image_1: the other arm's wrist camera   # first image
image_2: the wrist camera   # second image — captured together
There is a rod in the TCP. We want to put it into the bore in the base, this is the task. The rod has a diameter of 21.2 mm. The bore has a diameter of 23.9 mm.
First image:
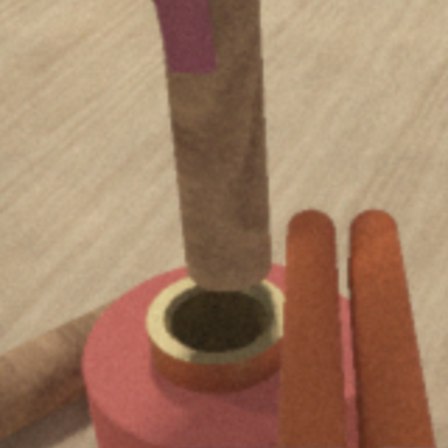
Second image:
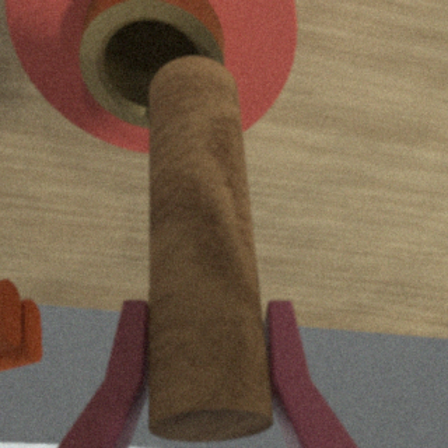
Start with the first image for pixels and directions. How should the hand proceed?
Swing the rod's tail end 3 degrees closer to the camera, pivoting on its leading end. Shift the rod 3.4 mm left and 9.3 mm closer to the camera. Then guide it straight in.
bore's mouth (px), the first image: (218, 315)
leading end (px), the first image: (229, 266)
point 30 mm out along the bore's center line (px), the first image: (210, 214)
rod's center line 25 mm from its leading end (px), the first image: (222, 177)
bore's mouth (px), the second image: (153, 73)
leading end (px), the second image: (194, 97)
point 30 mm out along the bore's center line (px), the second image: (147, 169)
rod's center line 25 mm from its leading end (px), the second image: (198, 178)
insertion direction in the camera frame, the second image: [-0.01, -0.91, 0.41]
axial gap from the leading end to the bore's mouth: 7.6 mm
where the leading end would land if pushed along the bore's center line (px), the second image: (194, 75)
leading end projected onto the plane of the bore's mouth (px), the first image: (230, 290)
